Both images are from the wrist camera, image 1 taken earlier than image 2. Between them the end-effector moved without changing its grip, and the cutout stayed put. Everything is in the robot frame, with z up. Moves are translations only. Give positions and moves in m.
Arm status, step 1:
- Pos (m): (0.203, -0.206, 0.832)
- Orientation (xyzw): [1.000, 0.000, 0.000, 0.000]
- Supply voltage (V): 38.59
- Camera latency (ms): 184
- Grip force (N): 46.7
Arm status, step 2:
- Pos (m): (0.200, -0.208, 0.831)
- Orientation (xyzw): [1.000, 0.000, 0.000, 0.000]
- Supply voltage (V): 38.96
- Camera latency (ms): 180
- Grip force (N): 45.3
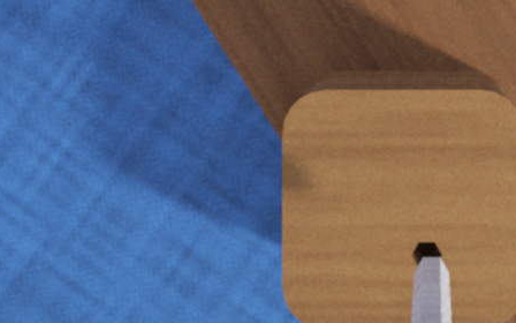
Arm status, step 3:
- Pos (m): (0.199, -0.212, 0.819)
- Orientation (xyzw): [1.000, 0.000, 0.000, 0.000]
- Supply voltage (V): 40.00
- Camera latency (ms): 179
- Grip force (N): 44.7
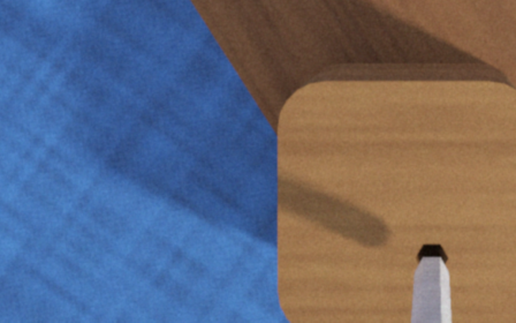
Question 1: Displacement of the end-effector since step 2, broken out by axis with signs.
(-0.001, -0.004, -0.012)
